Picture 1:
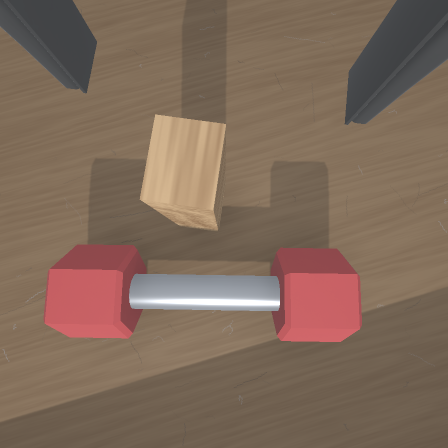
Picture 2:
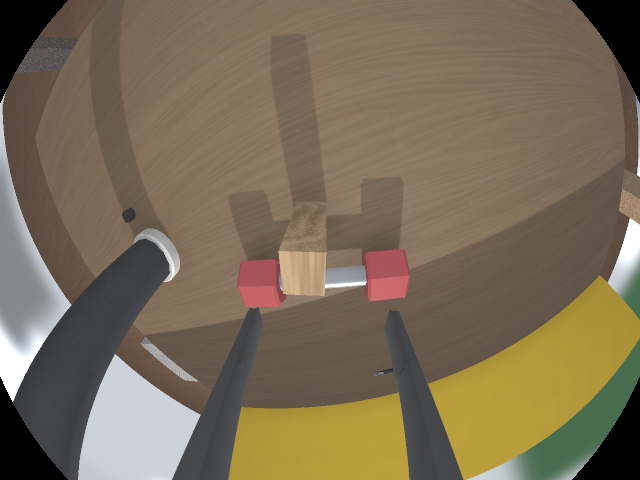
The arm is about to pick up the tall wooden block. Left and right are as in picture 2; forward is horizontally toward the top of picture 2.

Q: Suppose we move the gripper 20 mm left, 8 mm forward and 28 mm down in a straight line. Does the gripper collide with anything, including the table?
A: No.
